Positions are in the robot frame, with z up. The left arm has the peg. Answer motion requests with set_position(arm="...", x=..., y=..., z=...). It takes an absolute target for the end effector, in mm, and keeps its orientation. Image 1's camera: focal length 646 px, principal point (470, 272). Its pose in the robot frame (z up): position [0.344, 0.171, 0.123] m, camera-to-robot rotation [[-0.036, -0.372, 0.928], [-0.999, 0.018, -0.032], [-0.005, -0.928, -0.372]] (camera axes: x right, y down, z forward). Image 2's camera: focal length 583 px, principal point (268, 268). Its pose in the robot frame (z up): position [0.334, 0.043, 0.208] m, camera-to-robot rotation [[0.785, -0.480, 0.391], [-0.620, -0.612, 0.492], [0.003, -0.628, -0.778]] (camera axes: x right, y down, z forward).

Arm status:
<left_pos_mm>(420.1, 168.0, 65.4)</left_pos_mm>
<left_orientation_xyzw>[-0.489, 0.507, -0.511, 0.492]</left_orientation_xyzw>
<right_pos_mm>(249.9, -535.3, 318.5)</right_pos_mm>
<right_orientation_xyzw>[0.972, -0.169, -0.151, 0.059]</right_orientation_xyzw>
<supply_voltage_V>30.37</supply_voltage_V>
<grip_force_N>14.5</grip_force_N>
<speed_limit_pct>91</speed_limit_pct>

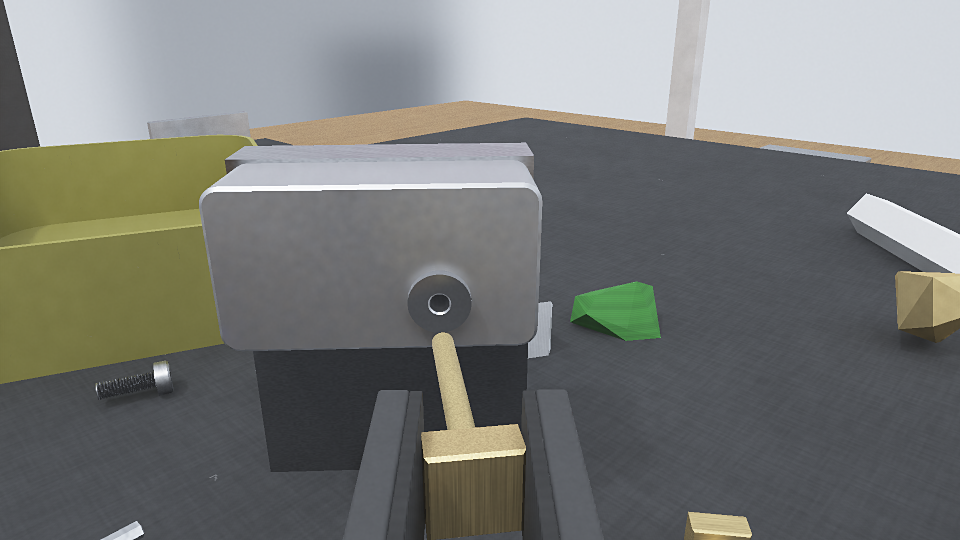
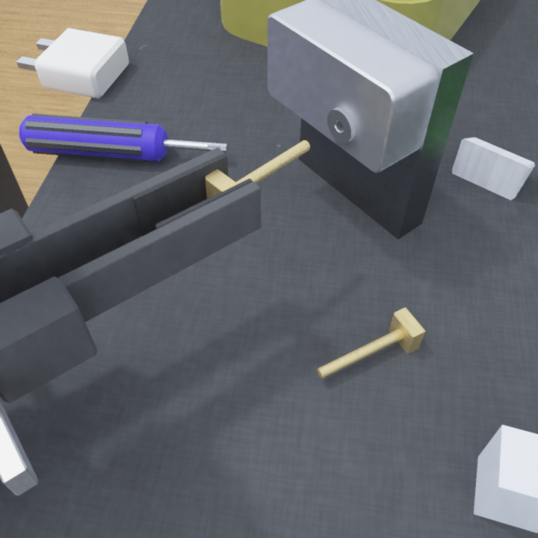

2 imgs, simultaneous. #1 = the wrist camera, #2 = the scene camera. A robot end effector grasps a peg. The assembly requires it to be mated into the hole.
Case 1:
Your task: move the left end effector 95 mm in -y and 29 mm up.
set_position(arm="left", x=420.1, y=73.0, z=94.4)
